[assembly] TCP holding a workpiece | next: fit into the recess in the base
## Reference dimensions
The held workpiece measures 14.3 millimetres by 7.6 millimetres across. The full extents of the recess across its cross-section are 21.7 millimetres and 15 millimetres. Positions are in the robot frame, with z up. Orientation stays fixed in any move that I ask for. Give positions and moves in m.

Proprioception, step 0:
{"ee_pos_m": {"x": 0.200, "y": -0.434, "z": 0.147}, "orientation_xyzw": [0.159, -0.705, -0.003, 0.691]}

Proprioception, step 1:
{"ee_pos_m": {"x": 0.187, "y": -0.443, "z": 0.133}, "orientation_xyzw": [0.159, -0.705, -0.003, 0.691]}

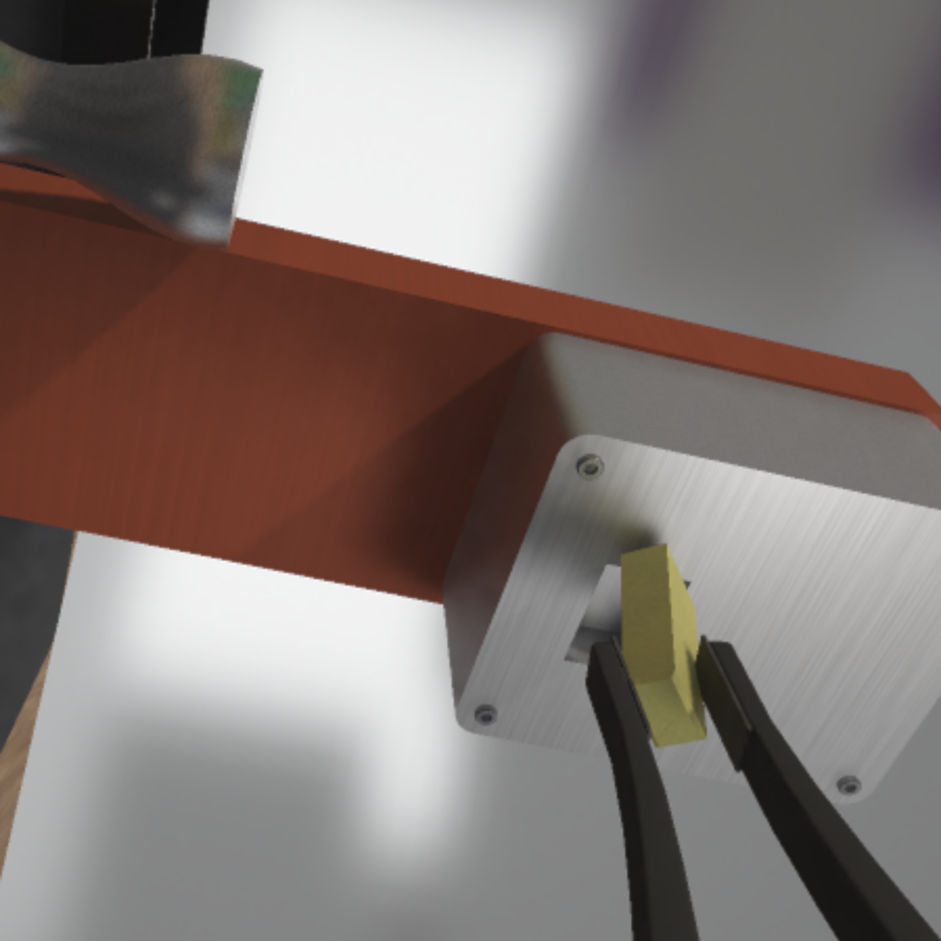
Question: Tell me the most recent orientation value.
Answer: [0.159, -0.705, -0.003, 0.691]
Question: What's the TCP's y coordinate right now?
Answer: -0.443 m
